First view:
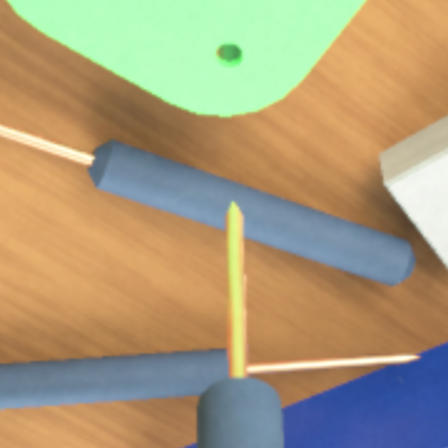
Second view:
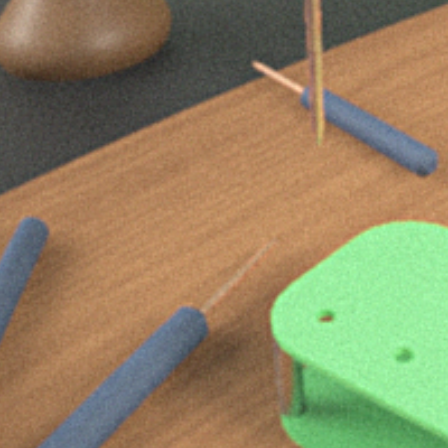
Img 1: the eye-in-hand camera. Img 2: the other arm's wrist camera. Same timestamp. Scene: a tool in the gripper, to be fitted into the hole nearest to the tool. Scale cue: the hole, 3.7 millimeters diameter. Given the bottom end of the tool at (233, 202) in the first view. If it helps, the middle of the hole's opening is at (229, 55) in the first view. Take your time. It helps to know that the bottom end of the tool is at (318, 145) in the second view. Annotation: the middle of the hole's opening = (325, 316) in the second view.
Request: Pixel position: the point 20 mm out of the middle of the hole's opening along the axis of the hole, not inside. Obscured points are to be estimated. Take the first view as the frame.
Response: (231, 137)
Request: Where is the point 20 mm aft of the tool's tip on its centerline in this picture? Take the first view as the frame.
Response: (236, 316)
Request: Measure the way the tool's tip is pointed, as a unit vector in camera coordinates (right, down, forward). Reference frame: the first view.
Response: [-0.04, -0.63, 0.78]
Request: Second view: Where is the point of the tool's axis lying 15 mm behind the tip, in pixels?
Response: (314, 53)
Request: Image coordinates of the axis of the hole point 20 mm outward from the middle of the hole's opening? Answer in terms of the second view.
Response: (321, 218)
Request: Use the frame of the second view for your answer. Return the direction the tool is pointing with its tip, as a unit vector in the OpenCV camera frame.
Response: [0.00, 0.78, 0.62]
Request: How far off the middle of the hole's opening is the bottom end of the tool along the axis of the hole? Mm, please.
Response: 33 mm
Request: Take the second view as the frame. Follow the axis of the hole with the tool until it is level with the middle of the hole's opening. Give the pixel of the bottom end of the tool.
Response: (324, 316)
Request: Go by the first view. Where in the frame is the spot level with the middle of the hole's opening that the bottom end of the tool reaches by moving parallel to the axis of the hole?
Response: (229, 56)
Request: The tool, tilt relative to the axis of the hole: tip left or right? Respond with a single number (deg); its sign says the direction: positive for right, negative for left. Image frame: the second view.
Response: 0
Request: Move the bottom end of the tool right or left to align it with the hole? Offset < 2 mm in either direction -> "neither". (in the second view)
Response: neither
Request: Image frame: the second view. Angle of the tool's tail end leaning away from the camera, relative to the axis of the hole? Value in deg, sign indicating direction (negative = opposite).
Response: 0
